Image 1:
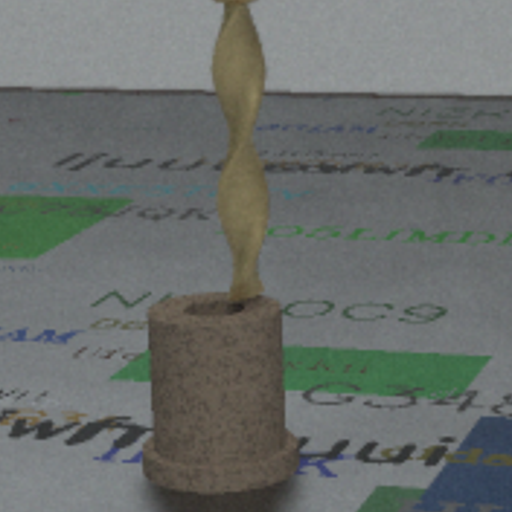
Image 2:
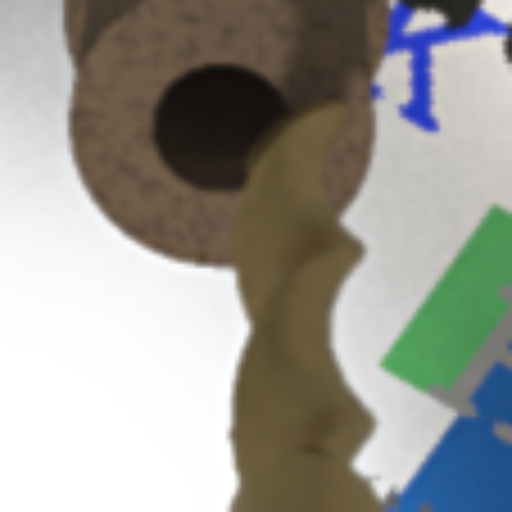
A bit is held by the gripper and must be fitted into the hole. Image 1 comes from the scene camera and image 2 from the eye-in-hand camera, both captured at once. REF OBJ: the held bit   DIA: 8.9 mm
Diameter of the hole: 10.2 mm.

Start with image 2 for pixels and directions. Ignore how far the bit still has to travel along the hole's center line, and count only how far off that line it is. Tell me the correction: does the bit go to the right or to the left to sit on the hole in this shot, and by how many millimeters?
To the left, 5.5 millimeters
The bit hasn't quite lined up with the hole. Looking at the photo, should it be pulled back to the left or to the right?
It should be pulled back to the left.
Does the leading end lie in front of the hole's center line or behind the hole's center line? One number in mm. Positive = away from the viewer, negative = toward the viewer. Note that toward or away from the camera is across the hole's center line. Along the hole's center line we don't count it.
0.0
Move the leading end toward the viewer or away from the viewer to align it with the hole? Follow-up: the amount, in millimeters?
0.0 mm
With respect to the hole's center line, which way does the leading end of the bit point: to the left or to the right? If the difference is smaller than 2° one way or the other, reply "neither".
neither
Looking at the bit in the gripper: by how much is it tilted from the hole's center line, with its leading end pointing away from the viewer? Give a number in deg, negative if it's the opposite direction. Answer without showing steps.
-2.1
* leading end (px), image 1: (245, 294)
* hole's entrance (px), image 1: (214, 308)
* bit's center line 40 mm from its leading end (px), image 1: (238, 59)
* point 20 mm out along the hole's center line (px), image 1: (209, 191)
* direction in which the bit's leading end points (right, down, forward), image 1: [0.03, 0.98, 0.22]
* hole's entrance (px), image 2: (221, 128)
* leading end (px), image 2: (297, 139)
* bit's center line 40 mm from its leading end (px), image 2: (302, 424)
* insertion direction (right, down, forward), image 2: [0.03, -0.30, 0.95]
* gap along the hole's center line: 2.0 mm
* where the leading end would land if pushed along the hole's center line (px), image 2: (297, 128)
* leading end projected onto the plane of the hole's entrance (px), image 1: (246, 305)
